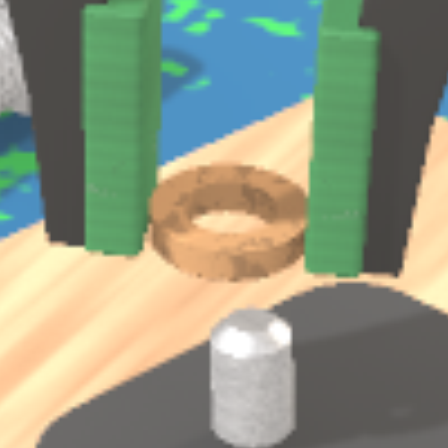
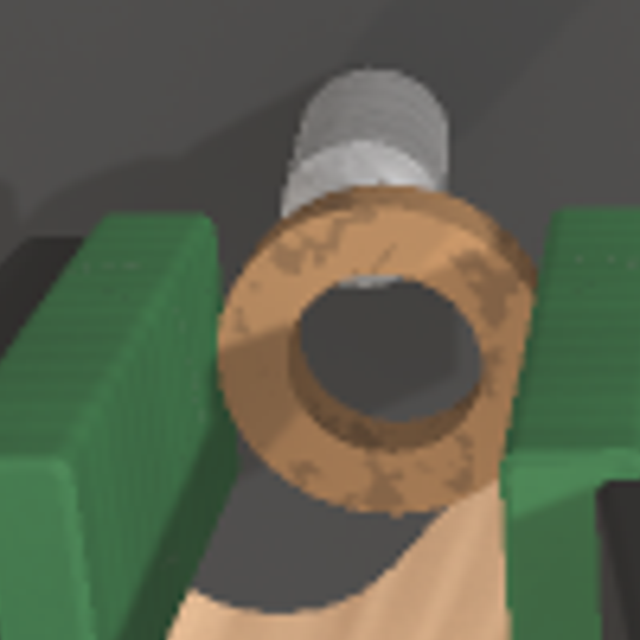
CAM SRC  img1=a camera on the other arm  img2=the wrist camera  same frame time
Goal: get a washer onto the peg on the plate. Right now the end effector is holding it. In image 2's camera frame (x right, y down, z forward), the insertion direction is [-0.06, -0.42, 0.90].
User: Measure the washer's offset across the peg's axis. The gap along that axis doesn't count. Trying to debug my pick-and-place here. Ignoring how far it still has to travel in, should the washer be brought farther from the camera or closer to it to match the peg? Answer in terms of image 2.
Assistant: Closer
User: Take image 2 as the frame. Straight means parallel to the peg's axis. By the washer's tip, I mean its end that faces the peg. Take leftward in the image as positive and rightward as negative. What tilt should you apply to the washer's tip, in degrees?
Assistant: 5°
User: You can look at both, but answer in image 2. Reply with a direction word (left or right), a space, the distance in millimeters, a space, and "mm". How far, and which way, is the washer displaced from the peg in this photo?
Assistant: right 2.9 mm
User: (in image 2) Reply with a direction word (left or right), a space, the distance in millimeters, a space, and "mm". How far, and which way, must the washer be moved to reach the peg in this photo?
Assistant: left 2.9 mm
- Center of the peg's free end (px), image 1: (250, 320)
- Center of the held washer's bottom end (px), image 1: (229, 237)
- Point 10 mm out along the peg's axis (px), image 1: (247, 245)
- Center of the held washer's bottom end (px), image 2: (394, 335)
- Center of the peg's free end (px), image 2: (359, 228)
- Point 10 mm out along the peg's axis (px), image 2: (347, 301)
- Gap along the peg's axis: 9.5 mm
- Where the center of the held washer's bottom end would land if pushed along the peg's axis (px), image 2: (403, 264)
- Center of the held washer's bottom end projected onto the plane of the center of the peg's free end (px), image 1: (231, 308)
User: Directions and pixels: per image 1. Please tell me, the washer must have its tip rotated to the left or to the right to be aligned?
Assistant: To the right.
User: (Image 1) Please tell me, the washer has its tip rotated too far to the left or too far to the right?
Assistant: Too far to the left.
